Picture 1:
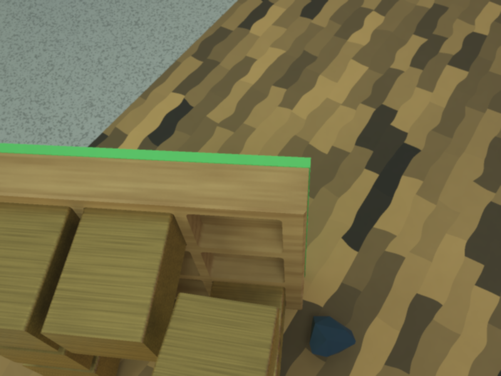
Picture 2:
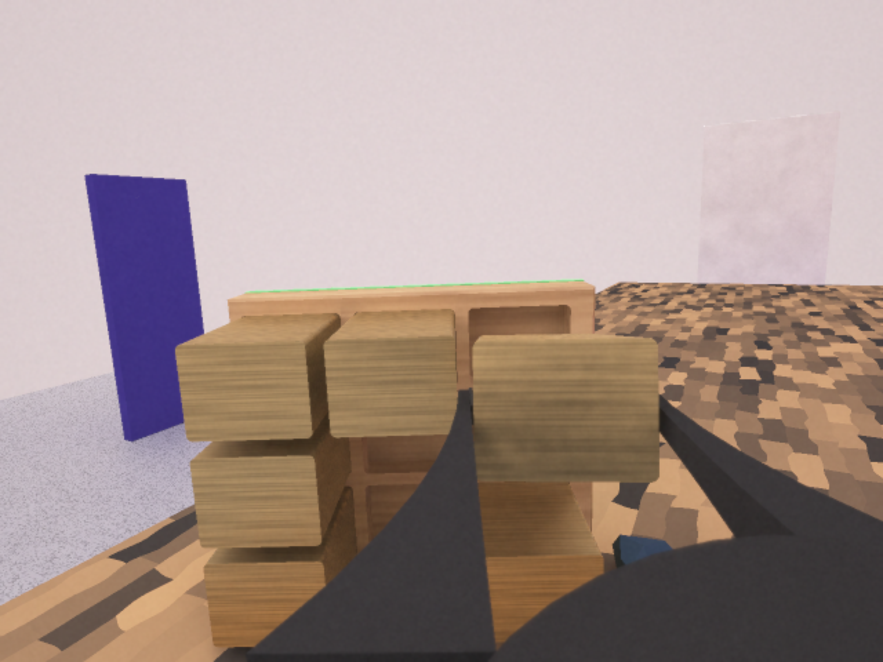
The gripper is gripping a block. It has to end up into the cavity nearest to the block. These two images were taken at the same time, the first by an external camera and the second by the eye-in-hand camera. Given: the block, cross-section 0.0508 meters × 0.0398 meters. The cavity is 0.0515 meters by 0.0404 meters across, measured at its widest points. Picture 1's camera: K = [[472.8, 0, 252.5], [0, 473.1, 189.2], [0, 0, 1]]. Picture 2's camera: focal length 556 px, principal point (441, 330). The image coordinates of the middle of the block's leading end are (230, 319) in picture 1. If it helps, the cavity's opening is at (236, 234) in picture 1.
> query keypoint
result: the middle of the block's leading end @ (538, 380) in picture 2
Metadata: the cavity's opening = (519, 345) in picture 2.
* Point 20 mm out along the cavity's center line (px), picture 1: (232, 267)
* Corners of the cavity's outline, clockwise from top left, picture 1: (185, 213), (281, 220), (283, 253), (198, 247)
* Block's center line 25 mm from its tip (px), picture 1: (219, 366)
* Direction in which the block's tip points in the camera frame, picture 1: [0.18, -0.73, 0.66]
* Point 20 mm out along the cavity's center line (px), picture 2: (524, 354)
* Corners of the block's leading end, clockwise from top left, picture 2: (477, 335), (597, 333), (599, 427), (479, 427)
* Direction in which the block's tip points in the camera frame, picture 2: [0.08, -0.01, 1.00]
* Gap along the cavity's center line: 46.2 mm
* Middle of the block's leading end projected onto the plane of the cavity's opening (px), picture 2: (524, 356)
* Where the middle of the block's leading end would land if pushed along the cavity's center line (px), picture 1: (241, 239)
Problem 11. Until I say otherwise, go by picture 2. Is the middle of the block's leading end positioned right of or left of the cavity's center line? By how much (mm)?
Right, 2.4 mm
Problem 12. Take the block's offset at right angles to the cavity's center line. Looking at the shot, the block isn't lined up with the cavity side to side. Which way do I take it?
Left
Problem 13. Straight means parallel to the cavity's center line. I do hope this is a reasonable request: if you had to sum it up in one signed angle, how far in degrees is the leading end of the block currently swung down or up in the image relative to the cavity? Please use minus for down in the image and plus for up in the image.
-10°
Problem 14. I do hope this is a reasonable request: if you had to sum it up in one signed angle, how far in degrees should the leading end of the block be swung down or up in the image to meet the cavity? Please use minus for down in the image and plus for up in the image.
+10°
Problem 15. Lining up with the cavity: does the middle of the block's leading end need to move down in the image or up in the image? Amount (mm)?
Up, 5.3 mm
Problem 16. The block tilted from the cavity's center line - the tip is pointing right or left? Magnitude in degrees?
Right, 4°
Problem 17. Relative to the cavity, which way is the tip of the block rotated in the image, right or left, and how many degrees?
Right, 4 degrees
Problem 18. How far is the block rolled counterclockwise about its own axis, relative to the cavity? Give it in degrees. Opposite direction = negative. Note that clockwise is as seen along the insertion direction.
-1
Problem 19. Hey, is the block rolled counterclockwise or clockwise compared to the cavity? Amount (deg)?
Clockwise, 1°
